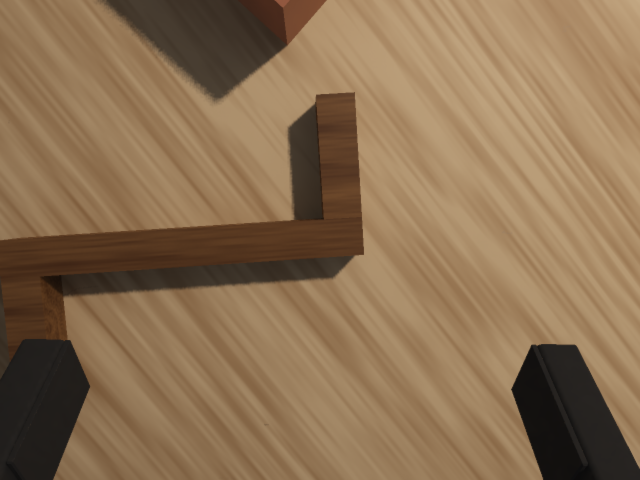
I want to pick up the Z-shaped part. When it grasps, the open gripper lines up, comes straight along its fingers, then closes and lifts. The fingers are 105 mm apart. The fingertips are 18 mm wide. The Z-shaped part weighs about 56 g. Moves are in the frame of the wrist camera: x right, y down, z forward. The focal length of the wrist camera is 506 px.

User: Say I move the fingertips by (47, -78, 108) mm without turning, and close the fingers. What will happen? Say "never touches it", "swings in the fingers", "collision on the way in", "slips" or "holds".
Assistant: holds

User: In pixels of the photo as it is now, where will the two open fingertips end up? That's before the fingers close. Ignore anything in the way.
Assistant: (298, 130) and (529, 135)
